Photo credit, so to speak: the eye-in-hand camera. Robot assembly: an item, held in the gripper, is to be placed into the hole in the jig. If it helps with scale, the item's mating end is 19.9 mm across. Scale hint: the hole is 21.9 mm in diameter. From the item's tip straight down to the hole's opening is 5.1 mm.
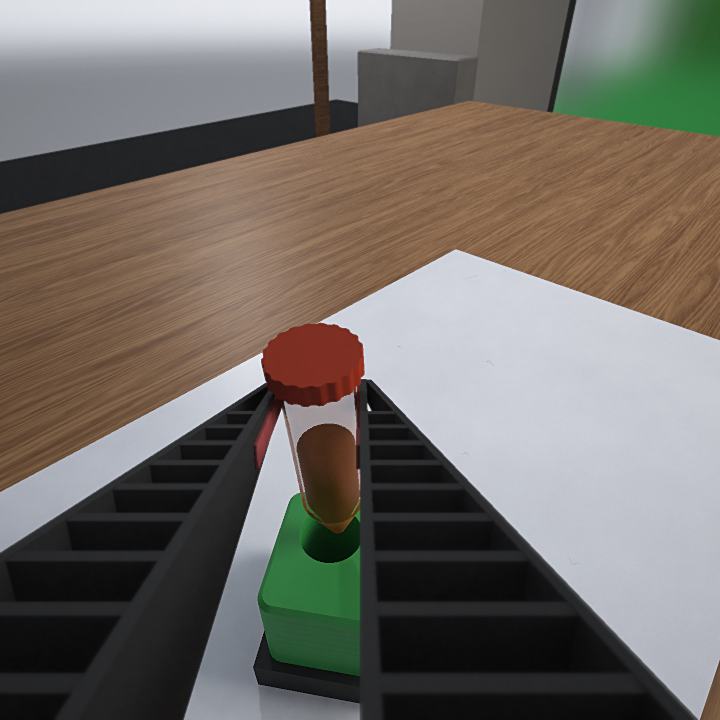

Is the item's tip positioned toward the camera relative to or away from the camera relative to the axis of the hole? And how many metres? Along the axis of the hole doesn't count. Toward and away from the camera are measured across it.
0.0010 m toward
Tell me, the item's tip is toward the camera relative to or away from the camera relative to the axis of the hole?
toward
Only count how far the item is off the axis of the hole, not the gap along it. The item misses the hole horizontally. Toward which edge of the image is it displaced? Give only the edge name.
right
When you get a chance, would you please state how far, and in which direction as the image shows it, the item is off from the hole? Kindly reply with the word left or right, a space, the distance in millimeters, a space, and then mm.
right 2.5 mm
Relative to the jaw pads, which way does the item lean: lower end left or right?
right
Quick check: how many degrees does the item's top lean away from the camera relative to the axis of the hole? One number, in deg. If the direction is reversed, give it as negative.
-2.7
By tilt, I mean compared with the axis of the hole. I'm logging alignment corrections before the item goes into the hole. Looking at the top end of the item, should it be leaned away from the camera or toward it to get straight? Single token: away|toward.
away
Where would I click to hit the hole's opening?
[331, 533]
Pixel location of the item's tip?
[338, 526]
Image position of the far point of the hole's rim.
[329, 507]
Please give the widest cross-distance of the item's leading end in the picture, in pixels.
15
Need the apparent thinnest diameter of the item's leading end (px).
13
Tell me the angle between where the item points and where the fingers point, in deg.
68.1
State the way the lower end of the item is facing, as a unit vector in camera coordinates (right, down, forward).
[0.05, 0.77, 0.64]
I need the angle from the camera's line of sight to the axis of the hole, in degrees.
34.1
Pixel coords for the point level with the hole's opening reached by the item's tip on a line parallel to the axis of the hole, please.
[338, 535]
